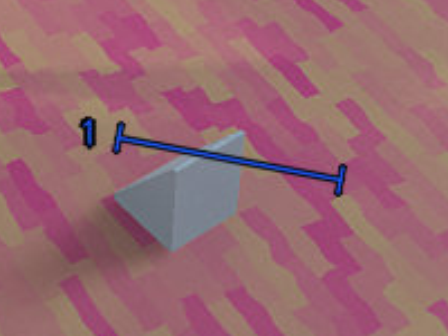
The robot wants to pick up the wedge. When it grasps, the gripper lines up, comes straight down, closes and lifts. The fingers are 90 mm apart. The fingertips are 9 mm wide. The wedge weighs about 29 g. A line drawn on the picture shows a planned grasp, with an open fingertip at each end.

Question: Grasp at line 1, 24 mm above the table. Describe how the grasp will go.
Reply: It slips out as the fingers close.
